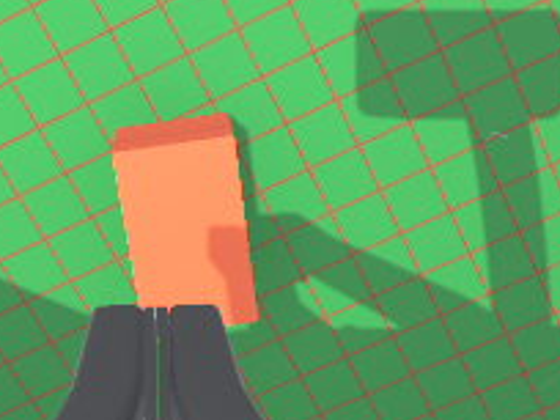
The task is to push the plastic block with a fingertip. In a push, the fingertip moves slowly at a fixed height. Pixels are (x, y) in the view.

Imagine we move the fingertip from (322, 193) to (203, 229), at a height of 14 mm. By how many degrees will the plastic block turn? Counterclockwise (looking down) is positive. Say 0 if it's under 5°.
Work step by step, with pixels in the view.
In the view, it goes mostly left.
The center of mass is at (186, 224). Projected to the push's height, it's at (186, 231).
The push's line passes through the center of mass.
Pushing left, through the center of mass, slides it with almost no turn.
Answer: 0
